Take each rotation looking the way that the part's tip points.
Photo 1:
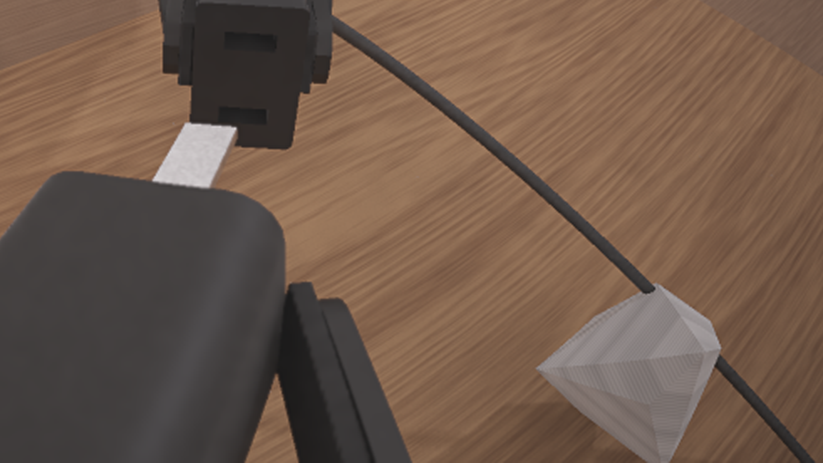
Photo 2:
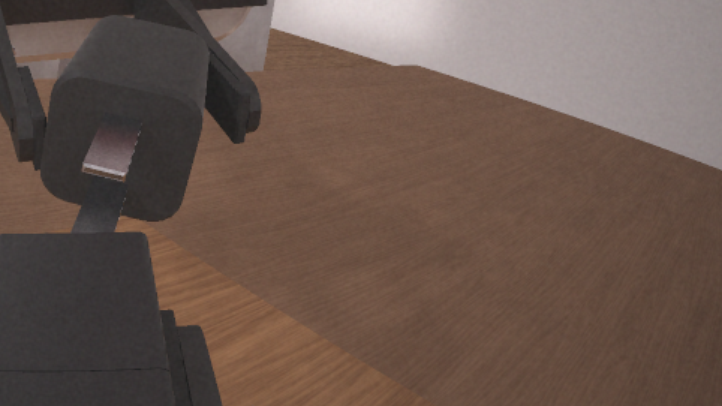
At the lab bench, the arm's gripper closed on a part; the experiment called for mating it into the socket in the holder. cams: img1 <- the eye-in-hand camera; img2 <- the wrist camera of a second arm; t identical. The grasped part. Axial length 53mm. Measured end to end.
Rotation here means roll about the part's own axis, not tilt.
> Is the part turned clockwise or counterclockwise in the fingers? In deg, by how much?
counterclockwise, 10°

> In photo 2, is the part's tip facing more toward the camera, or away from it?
toward

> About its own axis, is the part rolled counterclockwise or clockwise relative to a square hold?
counterclockwise
